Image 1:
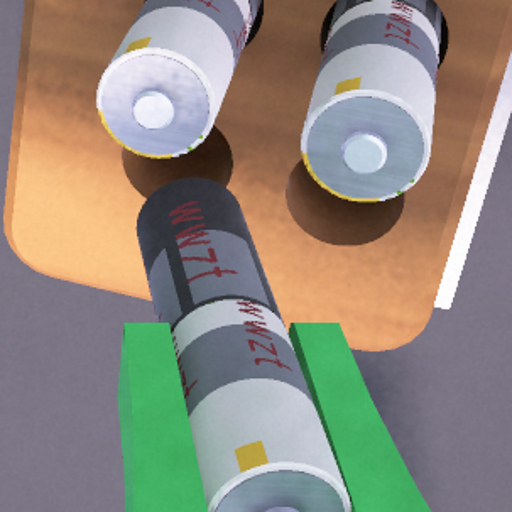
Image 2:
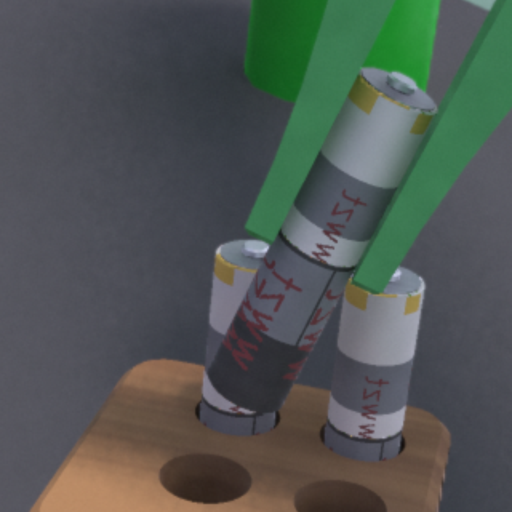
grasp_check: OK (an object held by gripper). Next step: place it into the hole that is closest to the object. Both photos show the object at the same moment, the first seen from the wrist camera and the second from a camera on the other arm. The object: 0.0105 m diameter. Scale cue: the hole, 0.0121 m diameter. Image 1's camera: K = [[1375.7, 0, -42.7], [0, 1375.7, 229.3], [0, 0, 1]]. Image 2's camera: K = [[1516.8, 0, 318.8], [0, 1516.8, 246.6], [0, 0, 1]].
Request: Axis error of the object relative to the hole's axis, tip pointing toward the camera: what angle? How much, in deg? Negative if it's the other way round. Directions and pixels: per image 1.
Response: -6
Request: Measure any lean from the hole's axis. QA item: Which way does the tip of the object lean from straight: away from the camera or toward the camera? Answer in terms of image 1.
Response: The tip leans 6° away from the camera.
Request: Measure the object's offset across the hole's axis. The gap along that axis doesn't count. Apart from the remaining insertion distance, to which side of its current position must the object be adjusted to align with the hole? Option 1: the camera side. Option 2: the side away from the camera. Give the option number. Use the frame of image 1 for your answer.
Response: 2
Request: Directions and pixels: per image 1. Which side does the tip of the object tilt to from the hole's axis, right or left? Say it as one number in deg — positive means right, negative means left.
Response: -18
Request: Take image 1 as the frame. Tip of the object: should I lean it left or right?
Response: Right.
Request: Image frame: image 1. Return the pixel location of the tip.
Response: (188, 222)
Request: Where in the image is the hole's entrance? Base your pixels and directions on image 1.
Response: (176, 160)
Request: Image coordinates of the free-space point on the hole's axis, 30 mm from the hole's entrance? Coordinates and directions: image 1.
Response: (114, 307)
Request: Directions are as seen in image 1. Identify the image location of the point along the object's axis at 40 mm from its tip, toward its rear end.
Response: (267, 486)
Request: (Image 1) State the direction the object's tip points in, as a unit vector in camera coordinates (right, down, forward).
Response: [0.00, -0.49, 0.87]
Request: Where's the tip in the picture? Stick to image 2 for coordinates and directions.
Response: (244, 389)
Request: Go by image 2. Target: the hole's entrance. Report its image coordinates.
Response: (205, 478)
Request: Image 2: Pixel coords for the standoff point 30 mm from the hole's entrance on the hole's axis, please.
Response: (226, 267)
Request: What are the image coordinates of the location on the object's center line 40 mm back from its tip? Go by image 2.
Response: (383, 118)
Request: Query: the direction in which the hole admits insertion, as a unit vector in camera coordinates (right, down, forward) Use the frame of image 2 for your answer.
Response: [-0.12, 0.91, 0.39]
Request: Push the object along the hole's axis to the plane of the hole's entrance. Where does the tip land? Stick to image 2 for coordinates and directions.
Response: (234, 480)
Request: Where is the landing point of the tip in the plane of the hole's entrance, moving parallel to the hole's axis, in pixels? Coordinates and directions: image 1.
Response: (211, 162)
